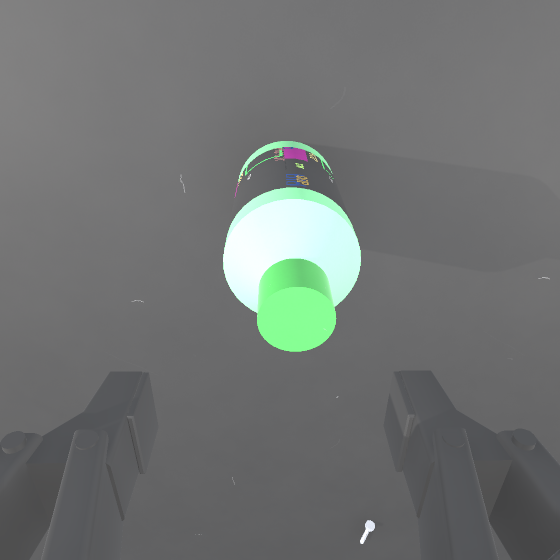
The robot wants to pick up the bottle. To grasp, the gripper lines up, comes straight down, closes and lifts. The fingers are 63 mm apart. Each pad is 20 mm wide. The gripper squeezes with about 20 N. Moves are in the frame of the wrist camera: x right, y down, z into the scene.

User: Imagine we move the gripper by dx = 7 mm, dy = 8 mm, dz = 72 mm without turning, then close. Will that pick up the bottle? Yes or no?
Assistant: No

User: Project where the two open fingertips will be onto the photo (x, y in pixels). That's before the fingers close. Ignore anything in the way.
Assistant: (217, 374) and (364, 373)
